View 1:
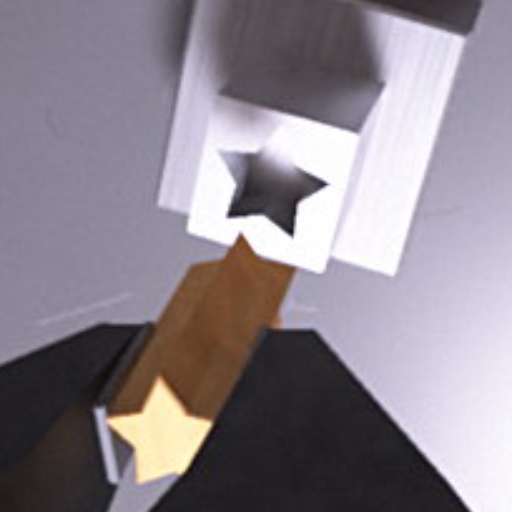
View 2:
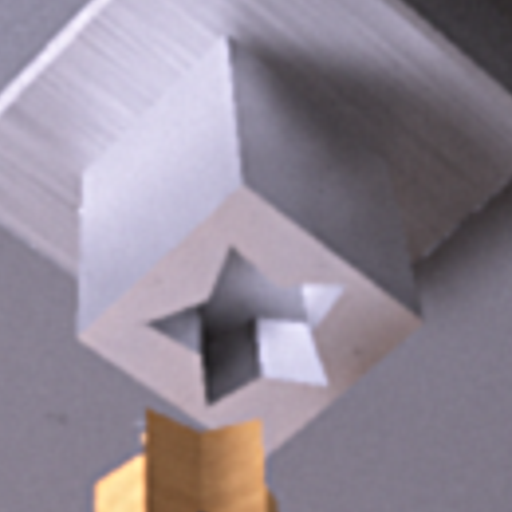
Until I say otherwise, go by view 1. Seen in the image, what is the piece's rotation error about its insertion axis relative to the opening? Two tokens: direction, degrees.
anticlockwise 16.2

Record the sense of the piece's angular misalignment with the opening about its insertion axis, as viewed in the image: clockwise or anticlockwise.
anticlockwise

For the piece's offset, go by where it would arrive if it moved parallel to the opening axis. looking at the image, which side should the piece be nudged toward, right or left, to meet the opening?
left

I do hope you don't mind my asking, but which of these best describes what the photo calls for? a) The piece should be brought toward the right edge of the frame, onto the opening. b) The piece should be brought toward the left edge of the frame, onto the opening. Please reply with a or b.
b

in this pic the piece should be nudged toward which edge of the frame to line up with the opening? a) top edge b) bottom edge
a

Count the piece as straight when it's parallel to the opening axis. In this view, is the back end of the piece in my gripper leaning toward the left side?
No

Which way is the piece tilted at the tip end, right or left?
Left
